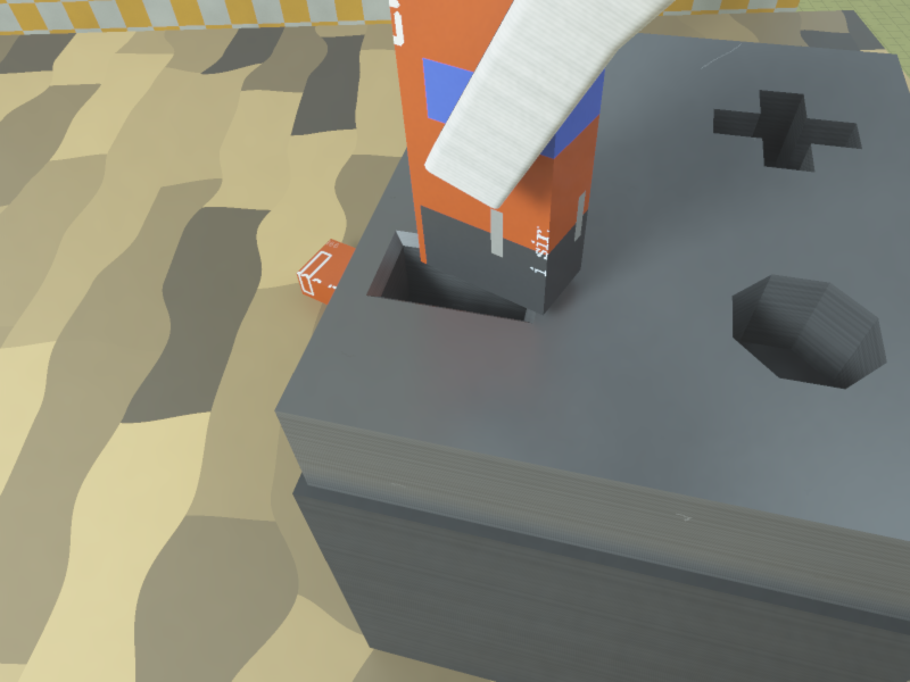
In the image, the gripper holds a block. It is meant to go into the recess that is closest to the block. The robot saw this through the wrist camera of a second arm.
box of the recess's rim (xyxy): [379, 238, 538, 313]
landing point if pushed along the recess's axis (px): (499, 271)
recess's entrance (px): (459, 273)
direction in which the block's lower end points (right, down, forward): [0.05, 0.66, 0.75]
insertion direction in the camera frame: [0.04, 0.63, 0.77]
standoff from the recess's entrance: 1 mm

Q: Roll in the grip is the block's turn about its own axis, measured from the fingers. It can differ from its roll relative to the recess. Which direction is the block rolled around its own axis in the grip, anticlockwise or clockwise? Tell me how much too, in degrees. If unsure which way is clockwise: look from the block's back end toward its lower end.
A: clockwise, 21°
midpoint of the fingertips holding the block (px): (489, 121)
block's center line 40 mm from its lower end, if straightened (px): (504, 69)

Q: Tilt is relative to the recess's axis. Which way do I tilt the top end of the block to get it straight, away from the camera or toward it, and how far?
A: Toward the camera, 2 degrees

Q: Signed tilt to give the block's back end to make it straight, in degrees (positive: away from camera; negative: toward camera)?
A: -2°
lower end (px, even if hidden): (499, 268)
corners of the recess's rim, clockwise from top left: (402, 238), (538, 258), (524, 313), (379, 289)

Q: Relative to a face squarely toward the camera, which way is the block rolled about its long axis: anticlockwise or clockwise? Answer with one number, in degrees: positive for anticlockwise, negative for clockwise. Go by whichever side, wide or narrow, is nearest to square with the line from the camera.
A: -33
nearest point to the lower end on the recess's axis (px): (459, 271)

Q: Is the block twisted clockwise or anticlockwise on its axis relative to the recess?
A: clockwise

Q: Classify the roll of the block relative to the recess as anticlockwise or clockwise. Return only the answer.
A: clockwise
